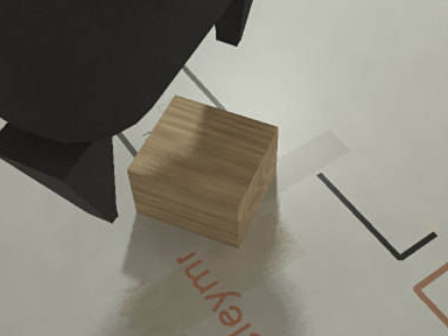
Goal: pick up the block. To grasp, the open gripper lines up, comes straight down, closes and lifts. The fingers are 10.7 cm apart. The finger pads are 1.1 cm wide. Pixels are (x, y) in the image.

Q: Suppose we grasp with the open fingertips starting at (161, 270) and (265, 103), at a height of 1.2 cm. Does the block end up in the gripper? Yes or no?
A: Yes
